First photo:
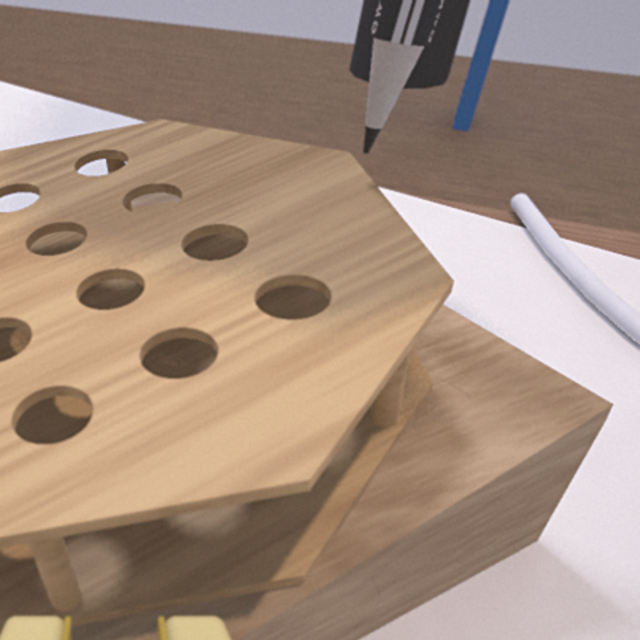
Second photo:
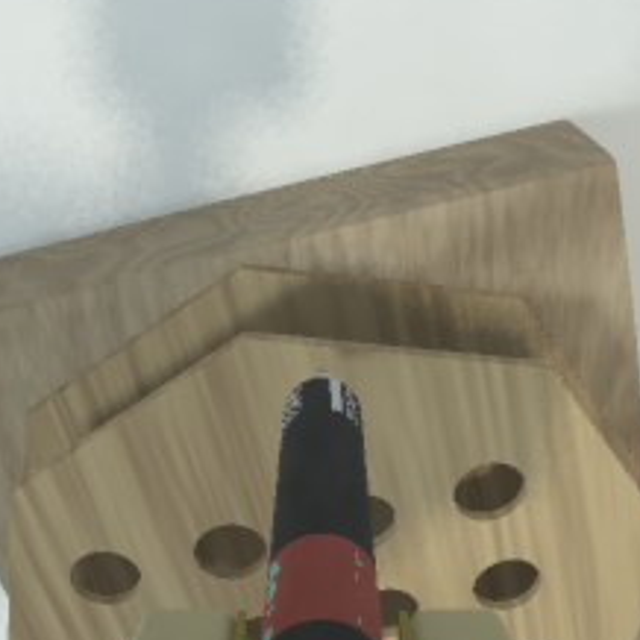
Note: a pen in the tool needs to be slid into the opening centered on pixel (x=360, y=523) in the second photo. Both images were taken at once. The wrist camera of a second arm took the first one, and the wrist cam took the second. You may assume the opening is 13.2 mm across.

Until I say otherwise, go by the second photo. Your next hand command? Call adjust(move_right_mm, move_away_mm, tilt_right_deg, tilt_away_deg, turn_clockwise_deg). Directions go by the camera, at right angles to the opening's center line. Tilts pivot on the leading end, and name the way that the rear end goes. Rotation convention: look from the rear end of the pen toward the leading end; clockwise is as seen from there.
adjust(2.1, 36.8, 2, 17, 0)
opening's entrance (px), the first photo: (214, 241)
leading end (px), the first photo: (365, 152)
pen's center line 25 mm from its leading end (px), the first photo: (406, 15)
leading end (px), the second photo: (322, 372)
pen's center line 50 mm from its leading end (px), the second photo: (322, 492)
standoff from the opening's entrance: 5.6 mm
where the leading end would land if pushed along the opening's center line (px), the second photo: (319, 353)
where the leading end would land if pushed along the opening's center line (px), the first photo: (363, 178)
